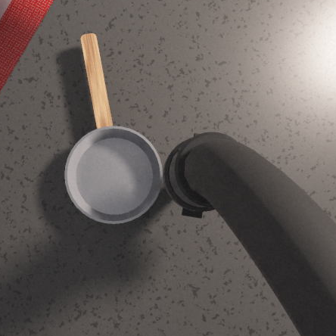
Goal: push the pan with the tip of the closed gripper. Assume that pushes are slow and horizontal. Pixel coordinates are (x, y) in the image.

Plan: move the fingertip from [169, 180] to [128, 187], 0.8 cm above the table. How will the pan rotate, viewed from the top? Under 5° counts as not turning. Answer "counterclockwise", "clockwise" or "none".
clockwise
